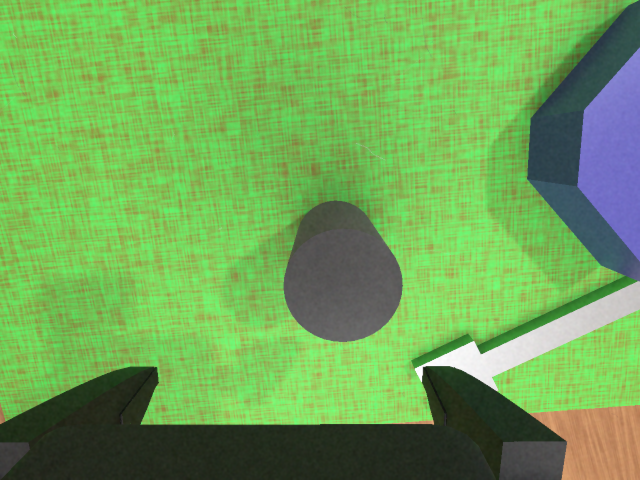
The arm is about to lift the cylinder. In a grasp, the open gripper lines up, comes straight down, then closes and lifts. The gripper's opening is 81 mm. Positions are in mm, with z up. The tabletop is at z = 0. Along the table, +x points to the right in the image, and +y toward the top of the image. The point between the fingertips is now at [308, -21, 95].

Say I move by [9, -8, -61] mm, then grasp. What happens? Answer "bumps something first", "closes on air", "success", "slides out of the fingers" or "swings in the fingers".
slides out of the fingers
